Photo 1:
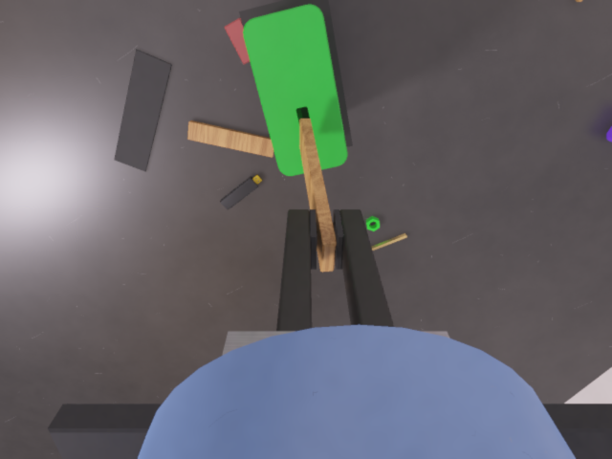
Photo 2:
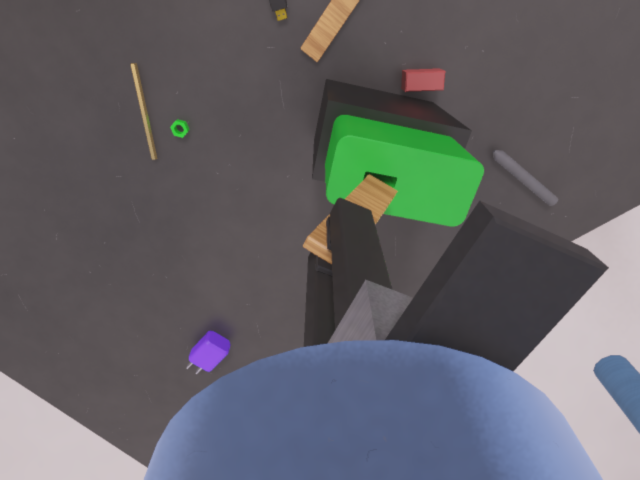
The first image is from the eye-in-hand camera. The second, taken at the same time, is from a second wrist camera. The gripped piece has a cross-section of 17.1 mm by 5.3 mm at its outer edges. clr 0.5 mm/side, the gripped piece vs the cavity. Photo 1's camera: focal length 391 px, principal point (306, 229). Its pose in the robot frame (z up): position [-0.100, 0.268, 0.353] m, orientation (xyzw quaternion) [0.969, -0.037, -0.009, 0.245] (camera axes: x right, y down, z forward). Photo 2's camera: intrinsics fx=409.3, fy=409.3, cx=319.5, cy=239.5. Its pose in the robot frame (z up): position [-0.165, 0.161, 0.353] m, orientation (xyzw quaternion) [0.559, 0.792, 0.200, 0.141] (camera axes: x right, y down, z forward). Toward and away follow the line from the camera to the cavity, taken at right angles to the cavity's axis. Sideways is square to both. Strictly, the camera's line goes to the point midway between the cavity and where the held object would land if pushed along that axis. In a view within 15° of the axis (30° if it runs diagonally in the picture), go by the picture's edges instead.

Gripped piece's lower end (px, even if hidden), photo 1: (304, 132)
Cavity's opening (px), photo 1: (305, 124)
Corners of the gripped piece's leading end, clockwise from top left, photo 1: (300, 119), (309, 118), (308, 144), (300, 145)
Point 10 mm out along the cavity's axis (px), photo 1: (305, 128)
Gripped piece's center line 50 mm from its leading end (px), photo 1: (317, 201)
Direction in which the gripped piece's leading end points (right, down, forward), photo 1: [-0.11, -0.75, 0.65]
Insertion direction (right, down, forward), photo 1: [0.00, -0.47, 0.88]
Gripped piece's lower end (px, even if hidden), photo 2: (381, 186)
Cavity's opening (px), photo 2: (380, 179)
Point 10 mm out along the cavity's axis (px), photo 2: (382, 186)
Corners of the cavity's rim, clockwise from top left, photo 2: (365, 171), (397, 177), (394, 188), (362, 181)
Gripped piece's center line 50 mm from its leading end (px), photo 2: (351, 222)
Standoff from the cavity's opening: 12.0 mm
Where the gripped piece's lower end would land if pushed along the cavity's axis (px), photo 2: (378, 178)
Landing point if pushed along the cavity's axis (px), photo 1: (304, 126)
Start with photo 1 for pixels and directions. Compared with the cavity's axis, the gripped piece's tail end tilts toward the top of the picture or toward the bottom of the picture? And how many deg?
Down, 20.7 degrees
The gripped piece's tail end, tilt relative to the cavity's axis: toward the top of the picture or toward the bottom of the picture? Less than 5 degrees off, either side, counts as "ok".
Down
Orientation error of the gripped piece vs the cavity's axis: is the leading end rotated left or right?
Left
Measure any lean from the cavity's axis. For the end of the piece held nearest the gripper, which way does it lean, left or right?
right
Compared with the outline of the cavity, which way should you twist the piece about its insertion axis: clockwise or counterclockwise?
Twist it counterclockwise.
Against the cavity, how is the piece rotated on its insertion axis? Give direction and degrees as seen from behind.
Clockwise 12.5°
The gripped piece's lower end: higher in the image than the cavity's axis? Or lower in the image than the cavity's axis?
Lower
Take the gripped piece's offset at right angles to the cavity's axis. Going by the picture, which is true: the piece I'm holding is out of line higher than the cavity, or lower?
lower
